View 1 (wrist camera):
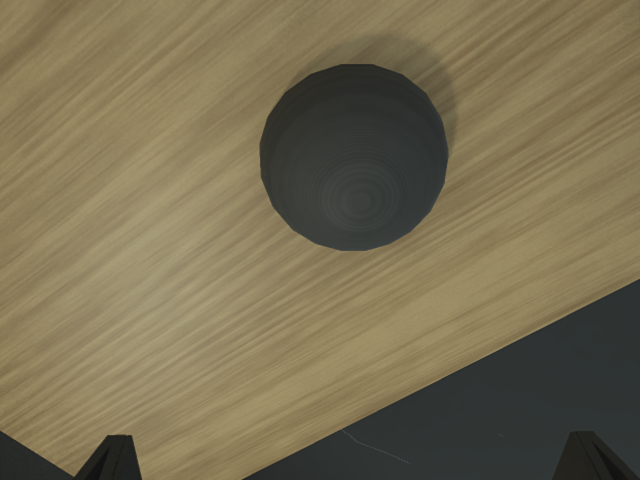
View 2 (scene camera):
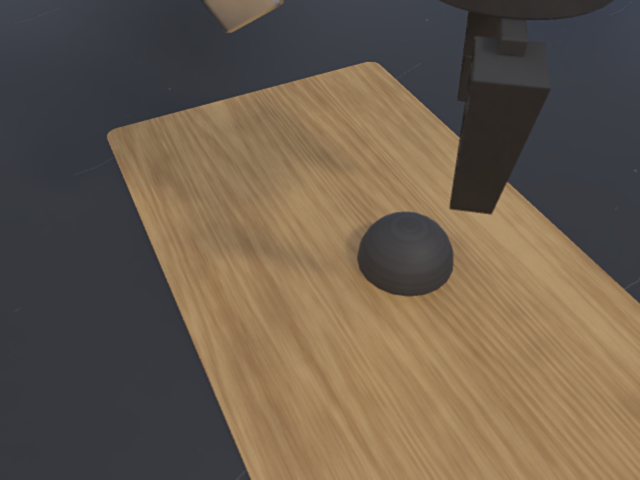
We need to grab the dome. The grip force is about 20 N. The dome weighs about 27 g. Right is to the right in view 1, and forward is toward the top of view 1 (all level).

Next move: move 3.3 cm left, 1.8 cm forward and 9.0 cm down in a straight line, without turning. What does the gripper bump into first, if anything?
The dome
